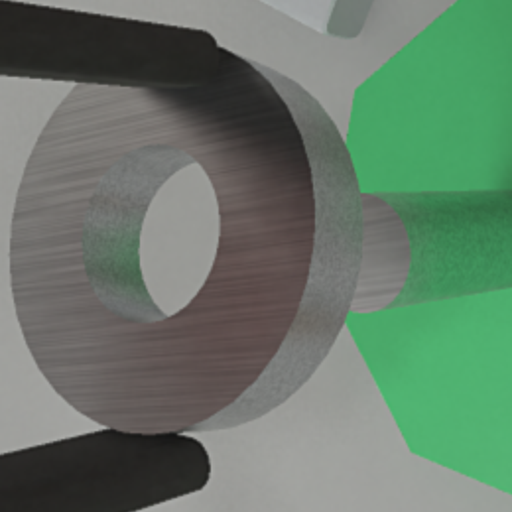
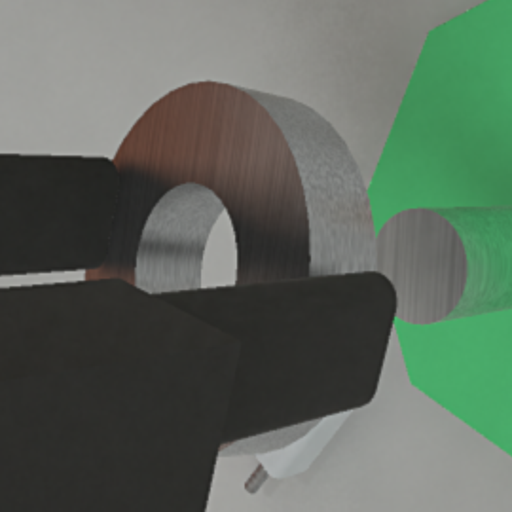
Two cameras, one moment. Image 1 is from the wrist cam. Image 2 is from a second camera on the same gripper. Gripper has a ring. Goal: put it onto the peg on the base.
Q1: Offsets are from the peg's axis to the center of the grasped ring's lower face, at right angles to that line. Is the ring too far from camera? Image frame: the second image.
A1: Yes
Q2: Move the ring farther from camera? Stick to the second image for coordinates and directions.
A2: No
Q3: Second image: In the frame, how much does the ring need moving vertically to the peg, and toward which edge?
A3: 1.6 mm, toward the bottom edge
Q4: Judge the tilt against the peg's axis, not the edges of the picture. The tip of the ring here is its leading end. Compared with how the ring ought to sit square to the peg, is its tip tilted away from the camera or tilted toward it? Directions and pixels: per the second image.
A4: Toward it
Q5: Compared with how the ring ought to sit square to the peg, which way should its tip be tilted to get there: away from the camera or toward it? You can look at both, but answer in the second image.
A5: Away from the camera
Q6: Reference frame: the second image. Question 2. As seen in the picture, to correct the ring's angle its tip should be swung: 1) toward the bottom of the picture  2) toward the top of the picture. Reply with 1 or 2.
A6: 2
